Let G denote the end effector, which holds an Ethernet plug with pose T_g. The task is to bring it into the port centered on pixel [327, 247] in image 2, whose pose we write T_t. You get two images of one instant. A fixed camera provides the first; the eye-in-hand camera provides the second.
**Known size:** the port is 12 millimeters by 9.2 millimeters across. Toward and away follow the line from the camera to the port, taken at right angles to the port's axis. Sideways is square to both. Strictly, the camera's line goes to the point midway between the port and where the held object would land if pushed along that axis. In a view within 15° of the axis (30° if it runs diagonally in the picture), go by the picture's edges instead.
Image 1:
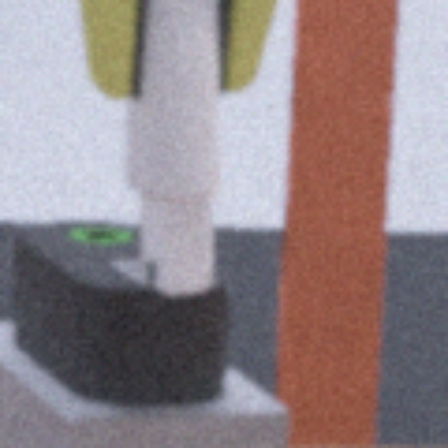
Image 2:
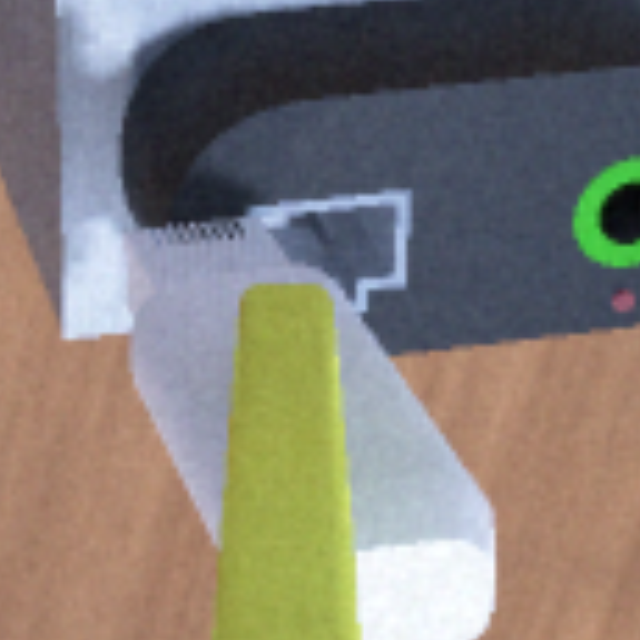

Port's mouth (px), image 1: (152, 271)
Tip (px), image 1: (173, 285)
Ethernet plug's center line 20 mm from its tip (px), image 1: (172, 158)
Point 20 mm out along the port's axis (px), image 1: (157, 146)
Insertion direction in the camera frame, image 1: [-0.06, 0.96, 0.26]
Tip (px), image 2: (190, 258)
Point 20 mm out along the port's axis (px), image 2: (396, 363)
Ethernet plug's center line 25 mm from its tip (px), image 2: (271, 393)
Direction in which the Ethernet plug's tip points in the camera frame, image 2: [-0.21, -0.49, 0.85]
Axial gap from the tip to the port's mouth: 0.4 mm
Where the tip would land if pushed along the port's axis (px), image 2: (189, 256)
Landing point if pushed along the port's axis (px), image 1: (173, 287)
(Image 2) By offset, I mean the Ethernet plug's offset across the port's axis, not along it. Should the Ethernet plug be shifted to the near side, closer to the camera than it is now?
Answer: No
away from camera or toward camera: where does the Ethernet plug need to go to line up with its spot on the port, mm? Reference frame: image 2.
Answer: away from camera, 5.8 mm
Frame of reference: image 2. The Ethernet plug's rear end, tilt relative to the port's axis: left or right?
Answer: Right
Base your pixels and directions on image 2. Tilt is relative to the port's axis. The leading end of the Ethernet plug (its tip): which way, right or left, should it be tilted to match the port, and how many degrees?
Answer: Right, 2°
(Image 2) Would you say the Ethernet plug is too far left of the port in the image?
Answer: Yes
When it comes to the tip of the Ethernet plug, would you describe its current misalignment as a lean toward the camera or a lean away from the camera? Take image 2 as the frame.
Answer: Away
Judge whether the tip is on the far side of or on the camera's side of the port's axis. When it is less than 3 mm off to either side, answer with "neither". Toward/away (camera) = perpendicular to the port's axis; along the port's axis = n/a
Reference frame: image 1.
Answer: Camera's side
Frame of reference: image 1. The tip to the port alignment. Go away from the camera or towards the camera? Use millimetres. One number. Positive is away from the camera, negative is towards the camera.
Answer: 11.5
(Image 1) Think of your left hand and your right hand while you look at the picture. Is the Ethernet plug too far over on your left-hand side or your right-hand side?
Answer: It's too far over on the right-hand side.
